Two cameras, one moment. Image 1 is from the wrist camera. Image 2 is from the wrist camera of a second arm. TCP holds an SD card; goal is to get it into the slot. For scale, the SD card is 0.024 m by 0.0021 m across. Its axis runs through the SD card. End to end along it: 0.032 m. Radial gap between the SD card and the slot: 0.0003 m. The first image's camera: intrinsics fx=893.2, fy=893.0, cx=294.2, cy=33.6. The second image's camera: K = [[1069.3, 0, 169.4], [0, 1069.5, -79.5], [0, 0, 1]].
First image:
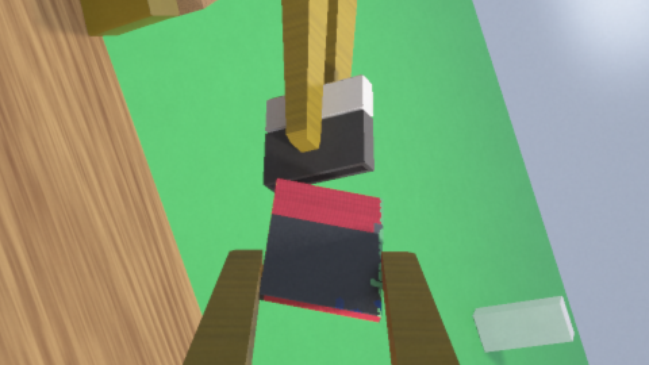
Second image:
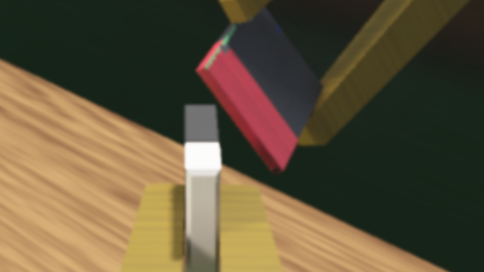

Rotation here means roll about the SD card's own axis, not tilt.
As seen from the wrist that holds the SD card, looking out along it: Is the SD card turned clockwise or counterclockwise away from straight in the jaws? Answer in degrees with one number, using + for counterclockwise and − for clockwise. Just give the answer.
-10.4
